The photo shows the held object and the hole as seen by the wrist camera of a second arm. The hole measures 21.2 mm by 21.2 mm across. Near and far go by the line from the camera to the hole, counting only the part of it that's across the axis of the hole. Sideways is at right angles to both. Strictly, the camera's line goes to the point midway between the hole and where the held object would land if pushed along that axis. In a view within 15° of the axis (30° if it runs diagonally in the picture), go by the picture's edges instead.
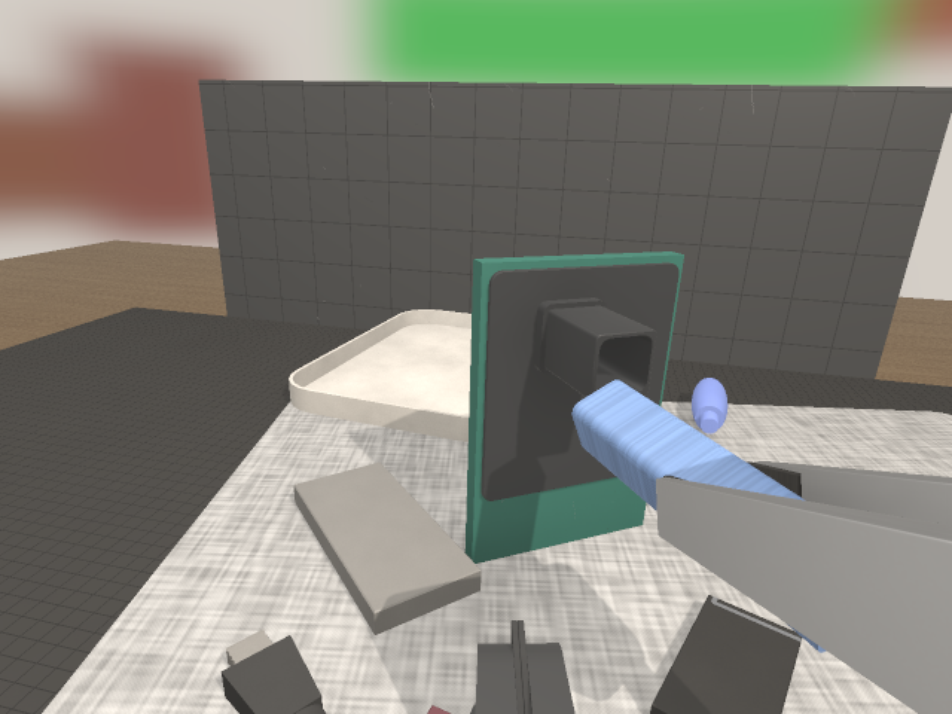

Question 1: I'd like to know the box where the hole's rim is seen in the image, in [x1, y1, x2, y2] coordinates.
[594, 334, 654, 398]
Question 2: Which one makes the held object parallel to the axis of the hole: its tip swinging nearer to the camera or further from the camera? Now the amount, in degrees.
further, 5°
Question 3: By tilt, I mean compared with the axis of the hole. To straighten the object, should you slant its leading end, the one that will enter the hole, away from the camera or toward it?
away
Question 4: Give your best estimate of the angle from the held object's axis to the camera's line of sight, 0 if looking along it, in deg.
47°
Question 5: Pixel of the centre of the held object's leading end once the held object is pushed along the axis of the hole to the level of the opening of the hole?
[595, 410]
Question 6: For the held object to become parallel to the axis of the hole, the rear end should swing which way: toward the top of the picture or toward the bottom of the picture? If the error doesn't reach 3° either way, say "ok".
ok
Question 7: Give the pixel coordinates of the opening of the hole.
[624, 366]
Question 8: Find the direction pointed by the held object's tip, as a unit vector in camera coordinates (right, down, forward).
[-0.43, -0.39, 0.82]
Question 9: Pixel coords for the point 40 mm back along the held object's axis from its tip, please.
[687, 479]
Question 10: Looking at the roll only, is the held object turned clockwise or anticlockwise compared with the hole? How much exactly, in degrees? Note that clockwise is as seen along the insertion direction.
anticlockwise, 24°
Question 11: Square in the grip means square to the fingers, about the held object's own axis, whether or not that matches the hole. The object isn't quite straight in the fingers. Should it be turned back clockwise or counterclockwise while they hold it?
It should be turned back clockwise, 26 degrees.
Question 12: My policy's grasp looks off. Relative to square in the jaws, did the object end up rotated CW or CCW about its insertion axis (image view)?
CCW
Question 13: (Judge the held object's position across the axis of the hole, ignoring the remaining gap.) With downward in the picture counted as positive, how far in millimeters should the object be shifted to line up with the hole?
-18 mm
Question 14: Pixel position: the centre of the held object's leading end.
[602, 415]
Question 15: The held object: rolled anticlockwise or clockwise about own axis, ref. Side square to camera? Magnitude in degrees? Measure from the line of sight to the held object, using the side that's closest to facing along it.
clockwise, 28°
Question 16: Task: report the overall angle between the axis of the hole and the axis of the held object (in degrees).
6°
